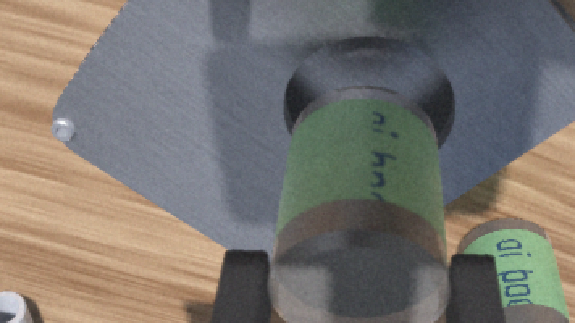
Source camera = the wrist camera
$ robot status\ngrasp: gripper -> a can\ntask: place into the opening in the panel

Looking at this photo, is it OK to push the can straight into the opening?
Yes. It's lined up and straight, so slide it straight in.
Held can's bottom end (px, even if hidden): [364, 141]
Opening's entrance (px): [369, 112]
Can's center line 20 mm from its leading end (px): [361, 202]
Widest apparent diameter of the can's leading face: 126 px
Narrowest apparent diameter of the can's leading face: 99 px
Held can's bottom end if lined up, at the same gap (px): [369, 140]
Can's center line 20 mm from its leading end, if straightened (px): [362, 201]
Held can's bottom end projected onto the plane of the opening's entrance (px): [364, 112]
